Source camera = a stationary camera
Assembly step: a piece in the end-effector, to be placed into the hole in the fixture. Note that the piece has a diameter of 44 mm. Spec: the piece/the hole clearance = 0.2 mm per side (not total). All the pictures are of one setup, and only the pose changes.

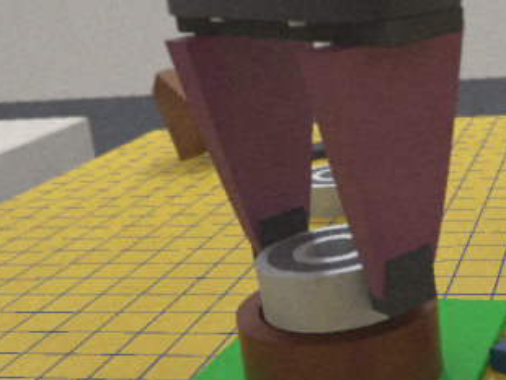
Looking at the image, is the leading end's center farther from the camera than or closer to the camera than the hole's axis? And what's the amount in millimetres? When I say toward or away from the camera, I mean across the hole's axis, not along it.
5.1 mm closer
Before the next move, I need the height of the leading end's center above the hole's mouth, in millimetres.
2.4

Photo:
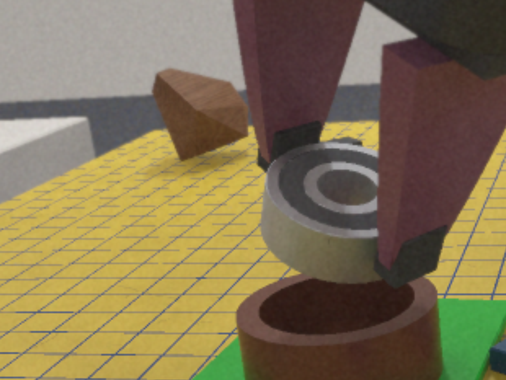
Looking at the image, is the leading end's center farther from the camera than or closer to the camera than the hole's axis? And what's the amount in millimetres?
2.1 mm farther
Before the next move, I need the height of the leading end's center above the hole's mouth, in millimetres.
20.1

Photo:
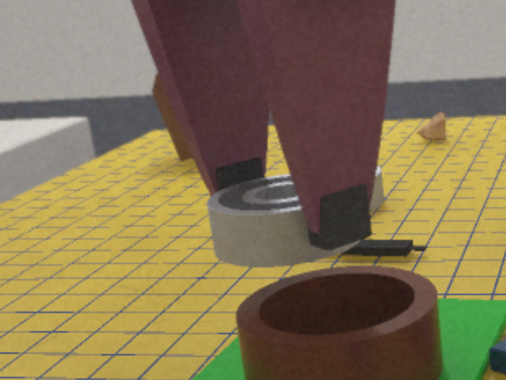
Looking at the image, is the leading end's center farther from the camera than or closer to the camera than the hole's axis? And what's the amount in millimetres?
17.8 mm farther
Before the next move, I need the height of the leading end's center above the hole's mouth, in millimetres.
13.8

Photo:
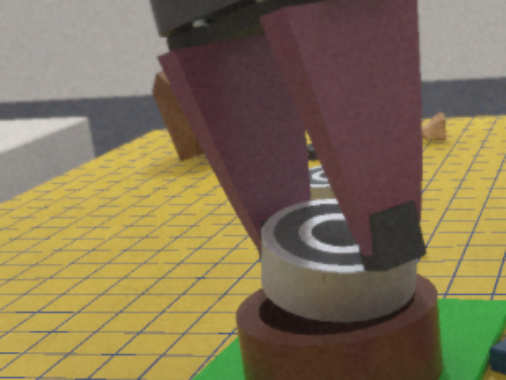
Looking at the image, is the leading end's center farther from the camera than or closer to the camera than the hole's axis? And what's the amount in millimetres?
3.8 mm farther
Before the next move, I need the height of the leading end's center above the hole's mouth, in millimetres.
5.0

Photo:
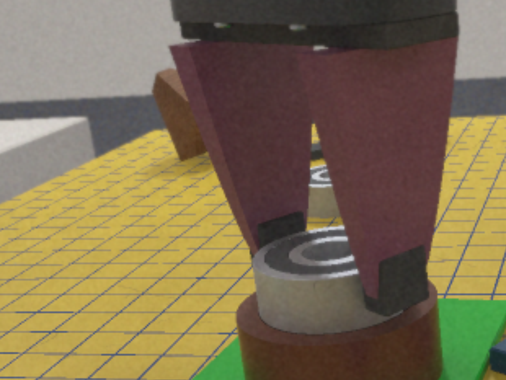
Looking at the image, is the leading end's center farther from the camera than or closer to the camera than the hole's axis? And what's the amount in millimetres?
0.0 mm
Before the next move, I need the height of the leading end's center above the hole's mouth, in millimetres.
0.1

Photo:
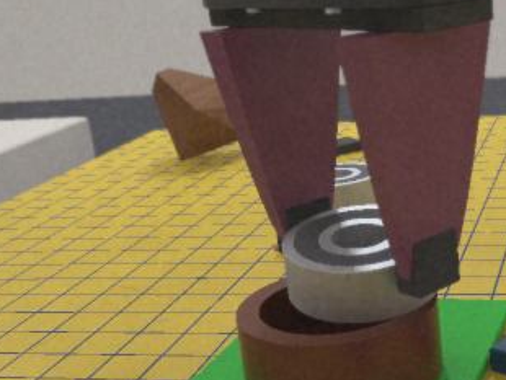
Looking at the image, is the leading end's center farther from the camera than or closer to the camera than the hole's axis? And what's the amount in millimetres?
4.2 mm farther
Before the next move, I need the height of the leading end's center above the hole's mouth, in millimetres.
2.8

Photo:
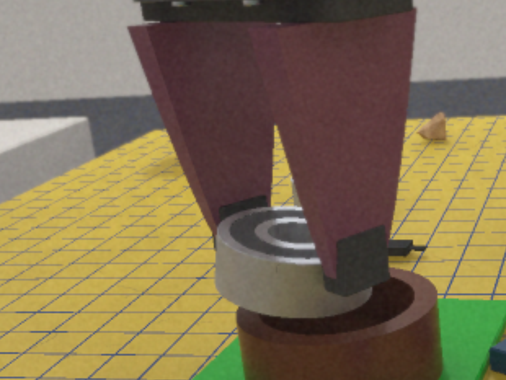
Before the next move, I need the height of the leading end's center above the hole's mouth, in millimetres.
6.6

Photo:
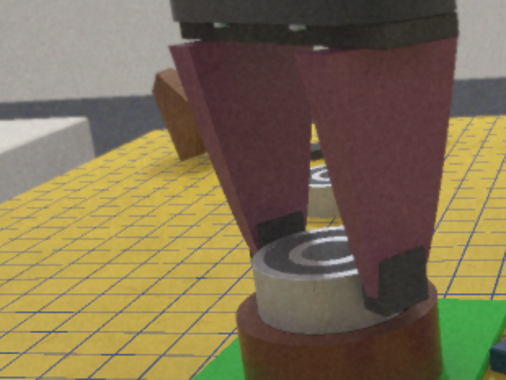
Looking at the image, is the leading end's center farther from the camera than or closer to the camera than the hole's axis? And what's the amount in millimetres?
0.0 mm
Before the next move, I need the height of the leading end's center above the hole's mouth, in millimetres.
0.1
